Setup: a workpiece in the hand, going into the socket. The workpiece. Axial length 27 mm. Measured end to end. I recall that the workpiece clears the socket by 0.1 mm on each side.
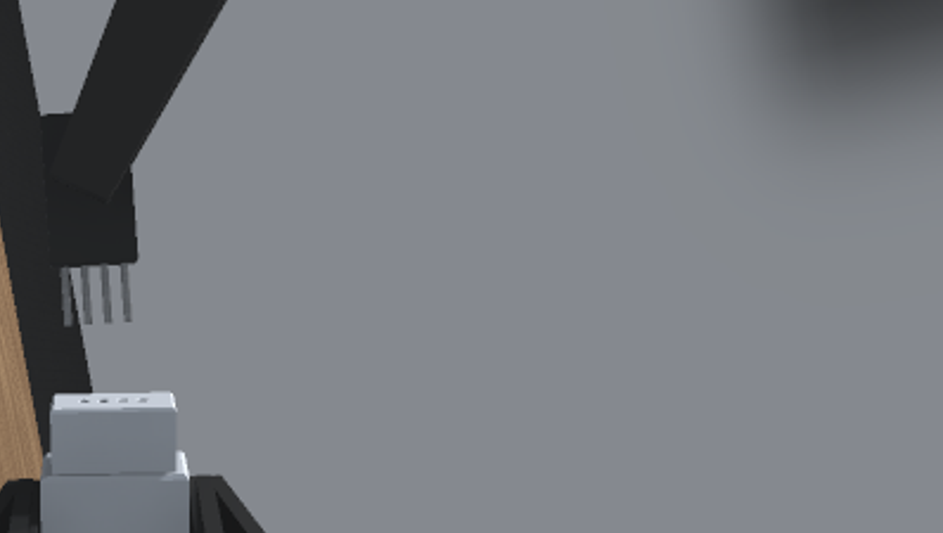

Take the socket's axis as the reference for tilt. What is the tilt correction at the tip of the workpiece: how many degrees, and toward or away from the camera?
15° away from the camera
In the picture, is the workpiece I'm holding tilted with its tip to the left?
No
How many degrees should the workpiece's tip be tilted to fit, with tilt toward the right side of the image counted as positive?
-3°
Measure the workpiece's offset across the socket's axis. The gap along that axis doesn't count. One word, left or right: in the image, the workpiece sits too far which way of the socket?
left
